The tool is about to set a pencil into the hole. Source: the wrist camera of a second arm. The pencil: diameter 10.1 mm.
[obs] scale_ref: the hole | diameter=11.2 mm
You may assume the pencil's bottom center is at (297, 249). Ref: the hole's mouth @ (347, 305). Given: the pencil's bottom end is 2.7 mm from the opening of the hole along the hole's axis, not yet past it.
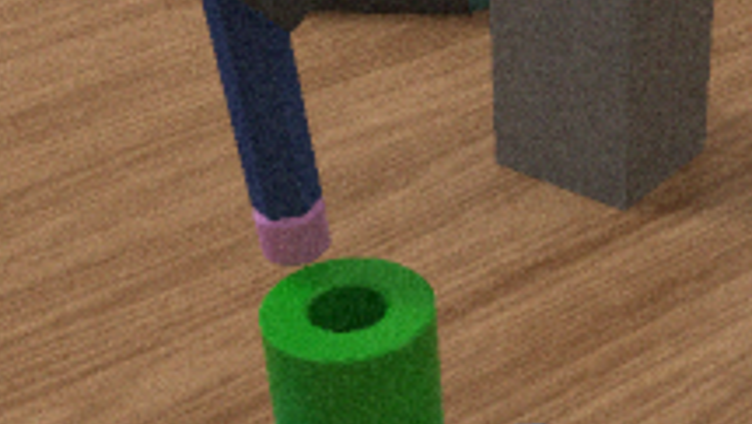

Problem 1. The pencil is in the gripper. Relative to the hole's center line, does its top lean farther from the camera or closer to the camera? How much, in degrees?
closer, 3.1°
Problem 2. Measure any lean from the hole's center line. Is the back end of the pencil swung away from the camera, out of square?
No
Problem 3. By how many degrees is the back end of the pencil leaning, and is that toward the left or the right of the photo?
4.0°, toward the left.
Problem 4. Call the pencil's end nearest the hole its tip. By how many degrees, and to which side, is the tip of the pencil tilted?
4.0° to the right
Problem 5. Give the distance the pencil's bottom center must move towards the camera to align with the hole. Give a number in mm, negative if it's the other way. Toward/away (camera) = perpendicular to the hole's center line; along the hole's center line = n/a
+11.4
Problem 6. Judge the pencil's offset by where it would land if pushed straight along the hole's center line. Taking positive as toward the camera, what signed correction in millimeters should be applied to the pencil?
+11.4 mm
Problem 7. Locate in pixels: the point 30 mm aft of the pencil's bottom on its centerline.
(257, 66)
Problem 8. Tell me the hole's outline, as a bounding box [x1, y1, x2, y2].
[306, 281, 387, 329]
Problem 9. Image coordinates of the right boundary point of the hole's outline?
(387, 300)
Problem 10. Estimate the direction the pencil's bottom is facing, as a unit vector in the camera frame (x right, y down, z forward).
[0.12, 0.77, 0.62]
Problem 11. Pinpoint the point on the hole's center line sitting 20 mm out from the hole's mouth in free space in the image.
(333, 180)
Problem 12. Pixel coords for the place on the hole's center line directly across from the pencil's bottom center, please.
(345, 289)
